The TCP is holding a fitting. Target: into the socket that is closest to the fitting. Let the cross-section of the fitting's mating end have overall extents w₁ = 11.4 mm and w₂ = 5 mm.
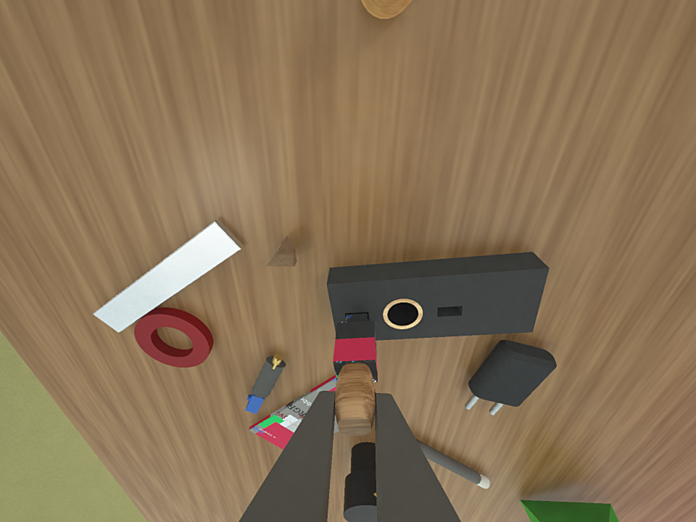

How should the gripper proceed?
It's lined up and straight, so push it straight in.
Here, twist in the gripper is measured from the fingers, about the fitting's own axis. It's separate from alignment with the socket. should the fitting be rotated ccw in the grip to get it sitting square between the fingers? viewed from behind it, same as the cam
no
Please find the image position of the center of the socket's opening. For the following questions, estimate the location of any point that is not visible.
(357, 317)
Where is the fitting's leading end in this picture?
(357, 317)
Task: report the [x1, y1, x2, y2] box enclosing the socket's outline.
[344, 311, 369, 322]
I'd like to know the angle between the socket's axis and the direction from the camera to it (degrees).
41°
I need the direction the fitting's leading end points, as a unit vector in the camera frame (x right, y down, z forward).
[0.04, -0.51, 0.86]
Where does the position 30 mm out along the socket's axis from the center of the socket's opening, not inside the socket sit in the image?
(356, 359)
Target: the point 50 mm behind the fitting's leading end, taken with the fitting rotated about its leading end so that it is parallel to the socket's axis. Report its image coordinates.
(355, 398)
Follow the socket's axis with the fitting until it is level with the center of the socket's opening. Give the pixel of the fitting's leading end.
(357, 317)
